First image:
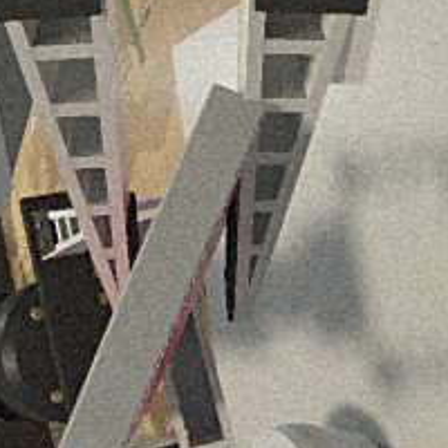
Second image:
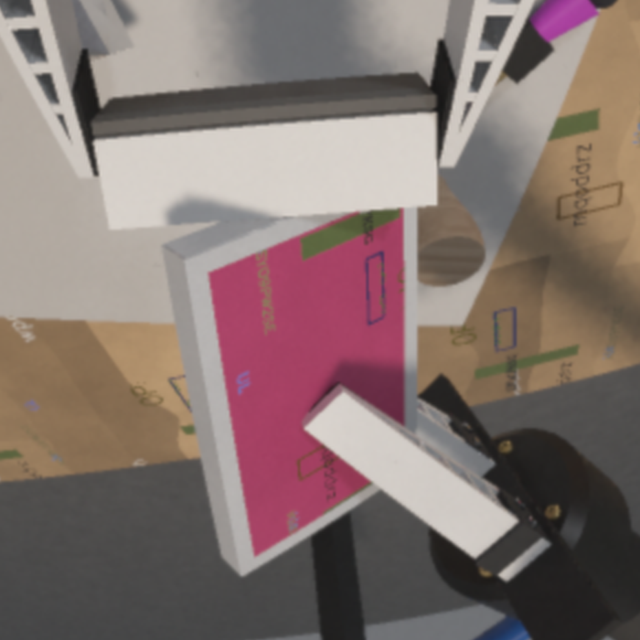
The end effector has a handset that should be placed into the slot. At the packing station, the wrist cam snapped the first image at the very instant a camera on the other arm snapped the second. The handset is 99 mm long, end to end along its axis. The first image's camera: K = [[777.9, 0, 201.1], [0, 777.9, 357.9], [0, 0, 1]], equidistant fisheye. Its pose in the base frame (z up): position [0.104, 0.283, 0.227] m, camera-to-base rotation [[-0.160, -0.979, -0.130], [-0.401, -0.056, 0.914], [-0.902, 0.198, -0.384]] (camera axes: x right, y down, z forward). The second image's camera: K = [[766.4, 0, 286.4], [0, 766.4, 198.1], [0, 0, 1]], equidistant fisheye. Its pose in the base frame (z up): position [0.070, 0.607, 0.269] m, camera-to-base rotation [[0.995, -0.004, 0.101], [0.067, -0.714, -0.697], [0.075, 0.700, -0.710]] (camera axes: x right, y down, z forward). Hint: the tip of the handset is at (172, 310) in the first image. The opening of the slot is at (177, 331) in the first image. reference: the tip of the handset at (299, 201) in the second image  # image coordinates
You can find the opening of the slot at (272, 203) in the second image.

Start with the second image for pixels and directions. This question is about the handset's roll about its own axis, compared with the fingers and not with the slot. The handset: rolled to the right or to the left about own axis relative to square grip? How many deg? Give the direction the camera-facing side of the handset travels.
Right, 24°

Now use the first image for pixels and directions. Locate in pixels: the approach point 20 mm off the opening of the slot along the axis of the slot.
(177, 329)

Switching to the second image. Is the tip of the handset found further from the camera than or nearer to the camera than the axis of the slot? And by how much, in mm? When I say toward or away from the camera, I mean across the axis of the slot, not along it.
Nearer, 0.4 mm

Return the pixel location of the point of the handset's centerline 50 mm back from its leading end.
(313, 381)

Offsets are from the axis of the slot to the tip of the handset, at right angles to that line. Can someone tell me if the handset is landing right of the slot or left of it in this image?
It's landing right of it.

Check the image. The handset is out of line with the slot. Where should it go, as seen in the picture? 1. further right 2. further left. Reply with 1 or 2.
2

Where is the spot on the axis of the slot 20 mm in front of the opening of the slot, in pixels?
(279, 280)

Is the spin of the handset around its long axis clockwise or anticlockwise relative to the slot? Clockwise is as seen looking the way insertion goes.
Clockwise

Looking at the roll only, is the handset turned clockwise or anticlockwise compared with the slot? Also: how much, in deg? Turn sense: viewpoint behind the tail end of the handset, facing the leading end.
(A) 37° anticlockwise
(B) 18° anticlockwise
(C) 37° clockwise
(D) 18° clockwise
C

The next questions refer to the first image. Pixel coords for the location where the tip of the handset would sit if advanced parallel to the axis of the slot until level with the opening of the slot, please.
(172, 310)

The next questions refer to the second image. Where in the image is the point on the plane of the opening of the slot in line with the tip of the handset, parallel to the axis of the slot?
(298, 201)

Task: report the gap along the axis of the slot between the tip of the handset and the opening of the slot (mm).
0.1 mm

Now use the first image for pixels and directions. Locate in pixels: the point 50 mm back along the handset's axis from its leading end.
(168, 298)
